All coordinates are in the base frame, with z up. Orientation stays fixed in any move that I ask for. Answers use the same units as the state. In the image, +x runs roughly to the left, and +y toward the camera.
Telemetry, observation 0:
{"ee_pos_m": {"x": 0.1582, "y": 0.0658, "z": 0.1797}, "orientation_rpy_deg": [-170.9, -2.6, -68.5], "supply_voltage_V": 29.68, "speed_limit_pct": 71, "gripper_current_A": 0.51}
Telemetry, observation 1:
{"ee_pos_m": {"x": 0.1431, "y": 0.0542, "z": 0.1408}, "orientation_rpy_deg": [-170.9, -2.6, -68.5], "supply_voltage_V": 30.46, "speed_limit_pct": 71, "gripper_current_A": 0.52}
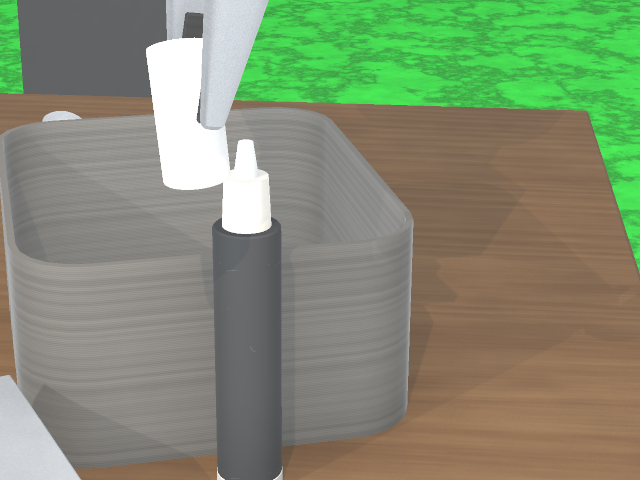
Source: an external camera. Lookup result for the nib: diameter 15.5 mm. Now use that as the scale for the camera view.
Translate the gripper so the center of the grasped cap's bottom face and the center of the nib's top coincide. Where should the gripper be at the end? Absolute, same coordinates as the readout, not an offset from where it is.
{"x": 0.1312, "y": 0.0171, "z": 0.1397}

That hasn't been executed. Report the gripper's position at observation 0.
{"x": 0.1582, "y": 0.0658, "z": 0.1797}
